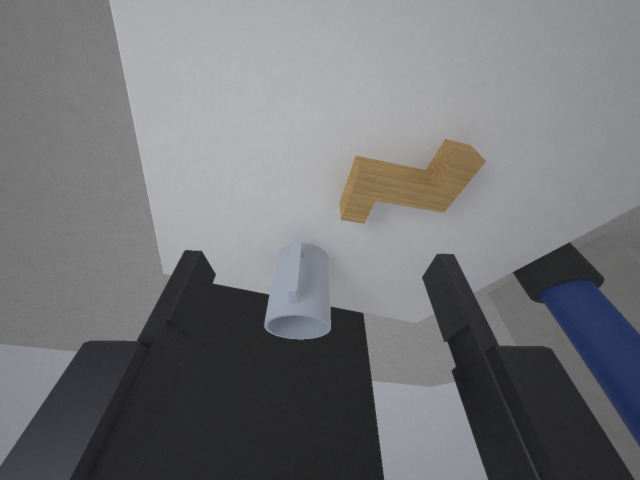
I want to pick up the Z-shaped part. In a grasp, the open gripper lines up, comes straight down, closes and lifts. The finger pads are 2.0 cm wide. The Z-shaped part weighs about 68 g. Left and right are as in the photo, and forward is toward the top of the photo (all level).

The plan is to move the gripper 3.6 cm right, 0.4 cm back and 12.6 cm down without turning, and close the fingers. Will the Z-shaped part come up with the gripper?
No

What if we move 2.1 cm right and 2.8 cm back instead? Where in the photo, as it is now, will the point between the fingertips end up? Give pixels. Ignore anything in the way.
(355, 293)

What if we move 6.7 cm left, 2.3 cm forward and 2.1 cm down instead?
(178, 198)

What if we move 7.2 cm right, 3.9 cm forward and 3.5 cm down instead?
(477, 153)

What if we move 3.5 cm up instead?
(318, 338)

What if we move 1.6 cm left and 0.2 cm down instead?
(286, 260)

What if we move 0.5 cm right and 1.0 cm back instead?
(329, 275)

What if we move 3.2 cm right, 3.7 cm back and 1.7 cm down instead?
(368, 276)

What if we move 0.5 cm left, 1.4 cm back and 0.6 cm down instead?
(309, 270)
